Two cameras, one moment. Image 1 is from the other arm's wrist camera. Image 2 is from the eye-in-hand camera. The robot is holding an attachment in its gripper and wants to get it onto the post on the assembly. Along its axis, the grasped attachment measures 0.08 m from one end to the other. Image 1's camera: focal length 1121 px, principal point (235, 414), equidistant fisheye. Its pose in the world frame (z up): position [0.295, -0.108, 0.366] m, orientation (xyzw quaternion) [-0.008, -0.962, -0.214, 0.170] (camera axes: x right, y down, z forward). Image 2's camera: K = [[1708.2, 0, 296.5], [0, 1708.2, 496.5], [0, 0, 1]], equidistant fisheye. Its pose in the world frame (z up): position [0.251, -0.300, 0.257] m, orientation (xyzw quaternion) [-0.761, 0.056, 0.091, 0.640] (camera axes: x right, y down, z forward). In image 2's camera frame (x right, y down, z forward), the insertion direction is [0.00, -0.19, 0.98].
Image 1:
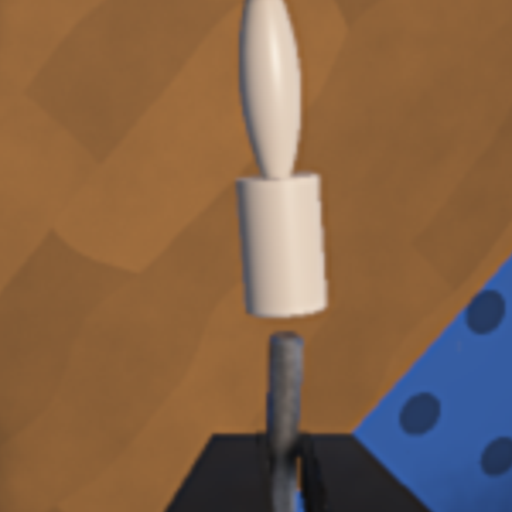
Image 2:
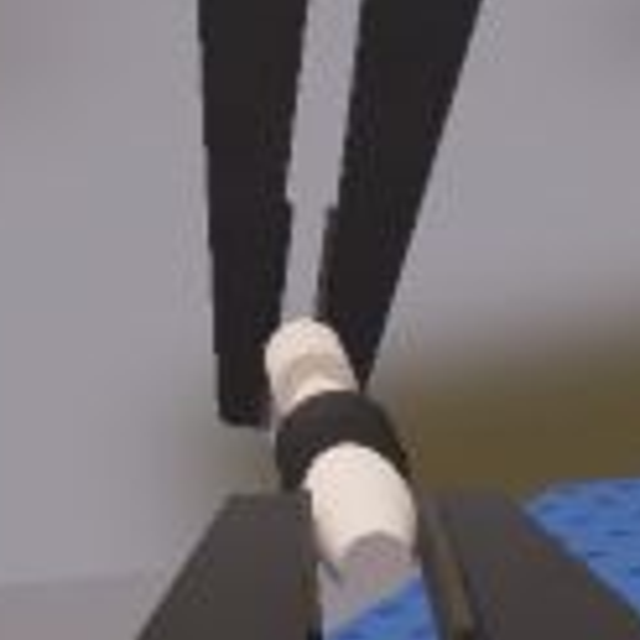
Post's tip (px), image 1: (286, 334)
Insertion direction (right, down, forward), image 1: [-0.02, 0.91, 0.41]
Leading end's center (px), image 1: (286, 309)
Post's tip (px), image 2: (284, 447)

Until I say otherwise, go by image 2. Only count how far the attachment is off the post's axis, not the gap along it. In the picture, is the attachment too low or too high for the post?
It's too high in the picture.
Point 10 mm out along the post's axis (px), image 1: (288, 270)
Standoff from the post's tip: 8.9 mm
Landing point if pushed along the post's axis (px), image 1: (283, 371)
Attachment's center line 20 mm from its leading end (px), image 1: (275, 159)
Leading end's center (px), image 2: (304, 357)

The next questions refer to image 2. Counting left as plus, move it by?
2.8 mm

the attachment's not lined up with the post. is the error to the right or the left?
to the right
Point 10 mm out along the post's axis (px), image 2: (284, 459)
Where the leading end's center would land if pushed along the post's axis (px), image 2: (303, 350)

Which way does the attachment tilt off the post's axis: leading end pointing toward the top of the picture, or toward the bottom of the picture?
Up

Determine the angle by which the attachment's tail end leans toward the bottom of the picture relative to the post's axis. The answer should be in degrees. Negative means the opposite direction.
8

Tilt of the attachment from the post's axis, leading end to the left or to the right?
Left

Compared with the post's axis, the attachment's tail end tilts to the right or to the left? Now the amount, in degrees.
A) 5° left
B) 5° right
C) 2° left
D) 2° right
B
